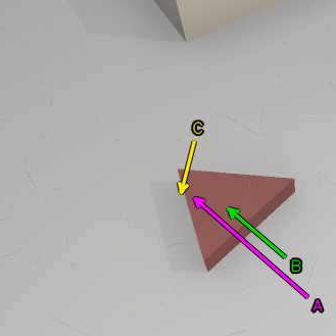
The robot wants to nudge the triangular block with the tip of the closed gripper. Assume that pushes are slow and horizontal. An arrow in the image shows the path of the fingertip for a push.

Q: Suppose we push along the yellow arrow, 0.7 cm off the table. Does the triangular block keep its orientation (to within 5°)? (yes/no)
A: no
